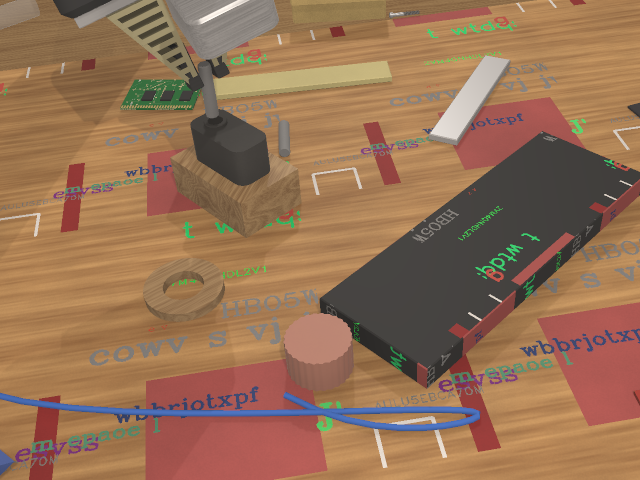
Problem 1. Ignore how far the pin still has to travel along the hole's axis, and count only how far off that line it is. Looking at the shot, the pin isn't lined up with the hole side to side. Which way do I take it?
Right
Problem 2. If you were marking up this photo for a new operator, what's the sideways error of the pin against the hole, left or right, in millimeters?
Left, 0.9 mm
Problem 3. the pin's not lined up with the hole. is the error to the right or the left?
to the left
